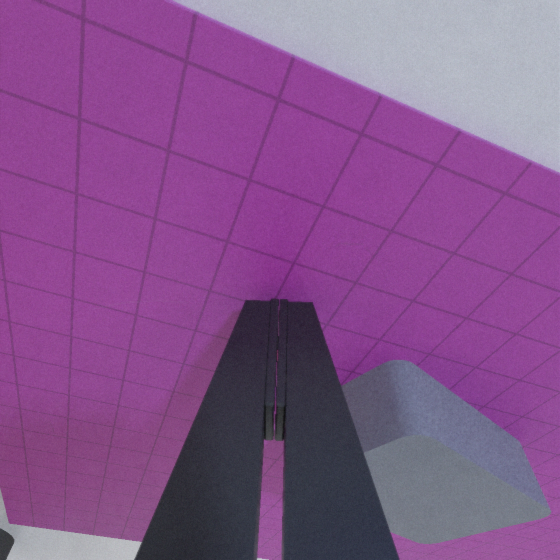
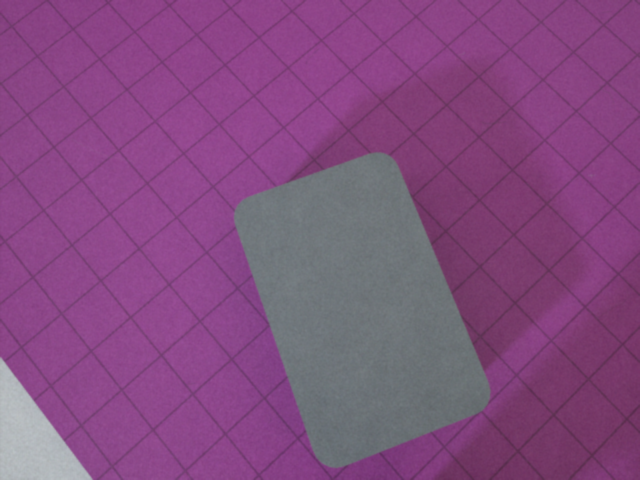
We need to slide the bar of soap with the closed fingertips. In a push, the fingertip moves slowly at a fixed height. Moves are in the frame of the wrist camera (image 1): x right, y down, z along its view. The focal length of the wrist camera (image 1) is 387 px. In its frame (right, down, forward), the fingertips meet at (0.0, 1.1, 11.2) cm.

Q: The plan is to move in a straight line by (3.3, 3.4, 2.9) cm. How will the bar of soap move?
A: It slides along with almost no turn.
